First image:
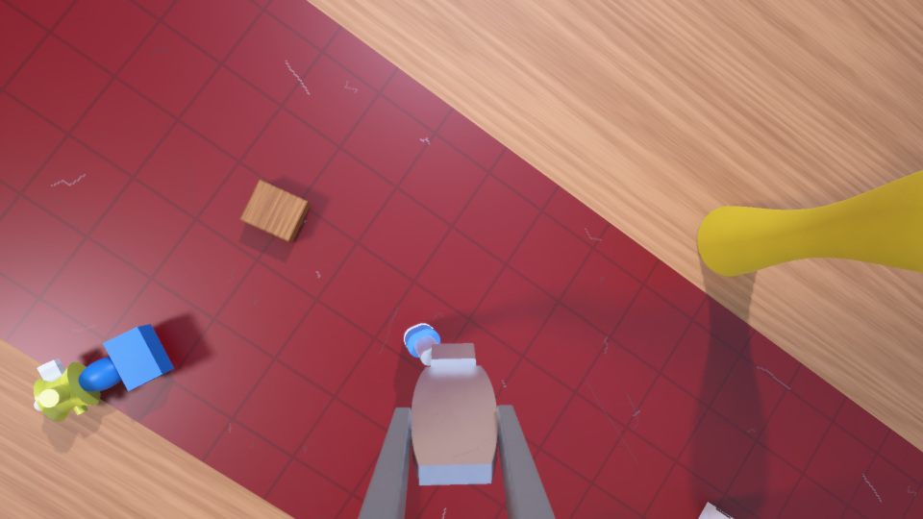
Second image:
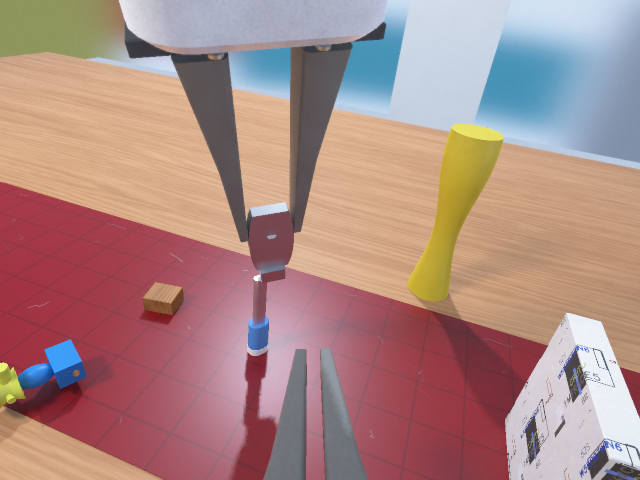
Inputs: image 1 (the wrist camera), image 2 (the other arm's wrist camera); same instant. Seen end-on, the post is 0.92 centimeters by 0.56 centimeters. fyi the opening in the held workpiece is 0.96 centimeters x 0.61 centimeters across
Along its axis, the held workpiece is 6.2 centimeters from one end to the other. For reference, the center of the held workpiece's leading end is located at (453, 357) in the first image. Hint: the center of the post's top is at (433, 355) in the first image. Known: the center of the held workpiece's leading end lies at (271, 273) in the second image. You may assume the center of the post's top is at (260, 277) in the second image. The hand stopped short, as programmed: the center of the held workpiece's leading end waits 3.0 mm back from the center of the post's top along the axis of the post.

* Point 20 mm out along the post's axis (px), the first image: (439, 364)
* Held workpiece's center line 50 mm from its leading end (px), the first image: (454, 444)
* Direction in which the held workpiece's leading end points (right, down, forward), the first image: [-0.03, -0.31, 0.95]
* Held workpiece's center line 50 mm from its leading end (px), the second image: (269, 224)
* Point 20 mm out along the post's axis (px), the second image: (261, 251)
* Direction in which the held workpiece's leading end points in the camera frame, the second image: [-0.07, 0.59, 0.80]
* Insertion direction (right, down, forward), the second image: [-0.11, 0.84, 0.53]
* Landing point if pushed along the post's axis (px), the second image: (271, 277)
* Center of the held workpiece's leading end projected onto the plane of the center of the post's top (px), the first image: (452, 356)
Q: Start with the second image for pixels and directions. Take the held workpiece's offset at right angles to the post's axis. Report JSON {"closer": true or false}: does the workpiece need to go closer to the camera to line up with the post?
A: {"closer": true}
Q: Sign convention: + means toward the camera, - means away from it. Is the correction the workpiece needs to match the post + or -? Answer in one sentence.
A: The correction is +.
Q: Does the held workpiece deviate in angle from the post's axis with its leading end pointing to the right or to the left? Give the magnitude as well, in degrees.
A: Right, 3 degrees
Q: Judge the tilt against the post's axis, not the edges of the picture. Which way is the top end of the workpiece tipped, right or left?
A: It's tipped left.
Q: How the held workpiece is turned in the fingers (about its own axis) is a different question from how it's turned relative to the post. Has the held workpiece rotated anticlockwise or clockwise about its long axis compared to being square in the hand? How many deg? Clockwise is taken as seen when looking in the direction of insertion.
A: 0 degrees
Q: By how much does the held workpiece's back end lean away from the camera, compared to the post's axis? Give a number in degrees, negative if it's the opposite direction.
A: -21
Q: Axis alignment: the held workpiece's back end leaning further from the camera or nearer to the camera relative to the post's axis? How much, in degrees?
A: Nearer, 21 degrees
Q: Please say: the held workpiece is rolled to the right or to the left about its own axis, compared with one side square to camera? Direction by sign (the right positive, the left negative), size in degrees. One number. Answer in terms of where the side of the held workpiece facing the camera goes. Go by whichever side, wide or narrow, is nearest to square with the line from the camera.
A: 10
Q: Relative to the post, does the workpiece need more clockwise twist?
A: No.
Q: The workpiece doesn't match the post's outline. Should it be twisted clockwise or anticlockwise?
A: anticlockwise
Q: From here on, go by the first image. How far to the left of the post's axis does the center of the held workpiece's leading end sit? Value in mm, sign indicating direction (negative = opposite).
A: -7.0
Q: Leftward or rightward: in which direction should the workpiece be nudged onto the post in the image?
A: Leftward
